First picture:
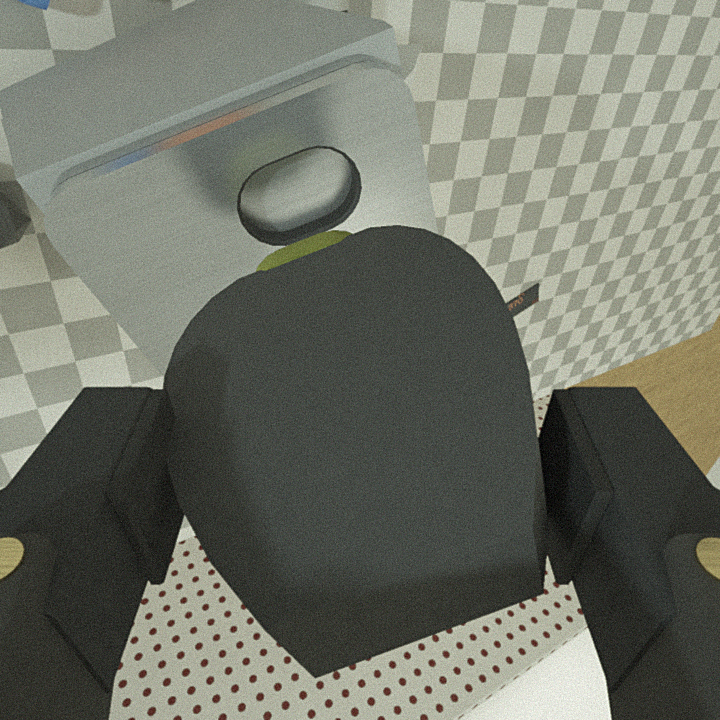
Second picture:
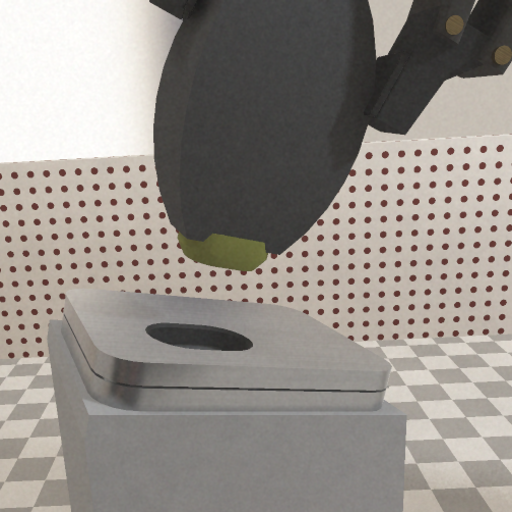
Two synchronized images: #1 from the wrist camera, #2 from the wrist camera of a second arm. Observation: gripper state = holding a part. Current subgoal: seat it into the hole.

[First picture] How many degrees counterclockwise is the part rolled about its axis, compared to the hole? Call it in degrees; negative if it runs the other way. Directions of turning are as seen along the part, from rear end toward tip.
+1

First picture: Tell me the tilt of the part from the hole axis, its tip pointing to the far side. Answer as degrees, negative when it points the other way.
+7

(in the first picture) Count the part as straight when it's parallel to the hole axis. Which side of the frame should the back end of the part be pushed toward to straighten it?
Right

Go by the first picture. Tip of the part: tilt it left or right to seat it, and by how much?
Left by 2°

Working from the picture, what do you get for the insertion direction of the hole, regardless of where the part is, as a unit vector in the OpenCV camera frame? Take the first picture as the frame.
[-0.28, -0.66, 0.70]

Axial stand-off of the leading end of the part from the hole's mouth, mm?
21.6 mm

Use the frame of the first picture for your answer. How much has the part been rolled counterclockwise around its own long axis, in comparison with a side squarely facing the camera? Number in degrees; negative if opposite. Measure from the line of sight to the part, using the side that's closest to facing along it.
+6

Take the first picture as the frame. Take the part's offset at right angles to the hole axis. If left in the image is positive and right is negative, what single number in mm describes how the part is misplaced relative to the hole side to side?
+4.1 mm

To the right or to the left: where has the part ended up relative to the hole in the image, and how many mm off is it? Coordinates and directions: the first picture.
To the left, 4.1 mm

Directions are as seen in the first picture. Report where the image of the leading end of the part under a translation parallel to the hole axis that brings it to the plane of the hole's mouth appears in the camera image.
[293, 222]

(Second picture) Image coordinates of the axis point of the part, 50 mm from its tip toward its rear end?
[267, 86]

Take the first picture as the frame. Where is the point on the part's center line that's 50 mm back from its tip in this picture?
[356, 418]

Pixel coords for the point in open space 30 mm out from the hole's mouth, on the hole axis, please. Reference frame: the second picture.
[218, 233]

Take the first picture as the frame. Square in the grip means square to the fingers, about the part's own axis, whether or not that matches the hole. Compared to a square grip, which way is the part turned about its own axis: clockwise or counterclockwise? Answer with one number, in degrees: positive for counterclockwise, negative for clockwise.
+17

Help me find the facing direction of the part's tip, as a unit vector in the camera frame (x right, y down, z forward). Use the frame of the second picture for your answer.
[-0.26, 0.93, 0.26]

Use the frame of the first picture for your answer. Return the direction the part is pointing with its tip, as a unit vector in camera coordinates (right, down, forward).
[-0.21, -0.60, 0.77]

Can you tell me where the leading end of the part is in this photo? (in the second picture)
[219, 260]

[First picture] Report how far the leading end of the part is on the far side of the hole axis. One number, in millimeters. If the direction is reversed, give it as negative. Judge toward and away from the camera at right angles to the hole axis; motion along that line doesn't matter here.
+5.2

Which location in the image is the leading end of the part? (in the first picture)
[311, 268]

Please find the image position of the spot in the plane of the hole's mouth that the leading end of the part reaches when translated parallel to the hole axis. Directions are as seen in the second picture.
[205, 331]

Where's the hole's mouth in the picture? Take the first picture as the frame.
[300, 198]

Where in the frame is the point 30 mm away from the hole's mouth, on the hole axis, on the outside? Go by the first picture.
[329, 262]

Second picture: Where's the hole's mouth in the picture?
[199, 336]

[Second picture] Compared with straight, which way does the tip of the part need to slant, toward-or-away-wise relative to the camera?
Toward the camera

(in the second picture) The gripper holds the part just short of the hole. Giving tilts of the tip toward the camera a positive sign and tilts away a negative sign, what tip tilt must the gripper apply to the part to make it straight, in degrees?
+5°

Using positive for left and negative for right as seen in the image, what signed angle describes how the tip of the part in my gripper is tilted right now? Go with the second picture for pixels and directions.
5°

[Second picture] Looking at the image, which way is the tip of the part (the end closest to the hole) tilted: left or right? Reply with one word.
left
